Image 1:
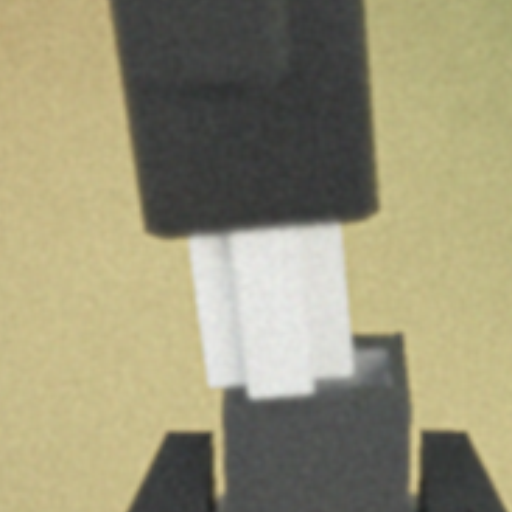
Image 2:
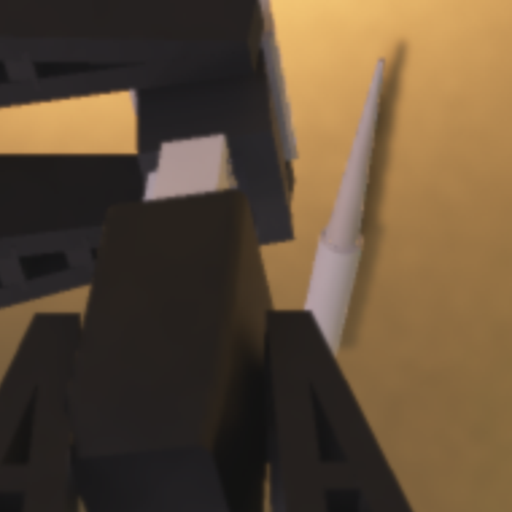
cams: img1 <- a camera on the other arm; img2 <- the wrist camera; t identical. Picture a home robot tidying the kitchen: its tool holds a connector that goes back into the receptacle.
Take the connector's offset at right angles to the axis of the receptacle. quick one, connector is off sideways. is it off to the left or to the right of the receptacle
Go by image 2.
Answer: to the left
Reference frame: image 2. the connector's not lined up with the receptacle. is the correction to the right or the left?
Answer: to the right
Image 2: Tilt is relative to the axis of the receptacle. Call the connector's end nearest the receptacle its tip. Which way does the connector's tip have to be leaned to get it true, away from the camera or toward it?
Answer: Toward
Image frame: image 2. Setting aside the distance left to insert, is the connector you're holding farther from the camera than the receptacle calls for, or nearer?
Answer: Nearer
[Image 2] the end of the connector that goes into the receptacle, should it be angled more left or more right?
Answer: left
